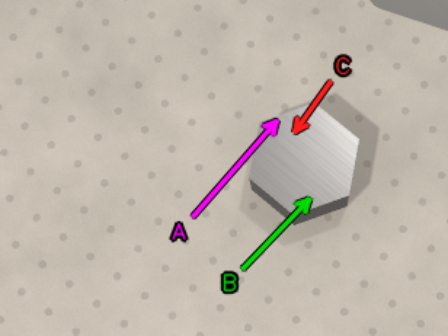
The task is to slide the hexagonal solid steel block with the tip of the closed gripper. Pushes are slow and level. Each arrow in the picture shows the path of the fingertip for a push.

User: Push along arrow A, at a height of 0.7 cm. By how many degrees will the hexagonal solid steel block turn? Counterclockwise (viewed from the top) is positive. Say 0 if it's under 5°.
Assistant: -24
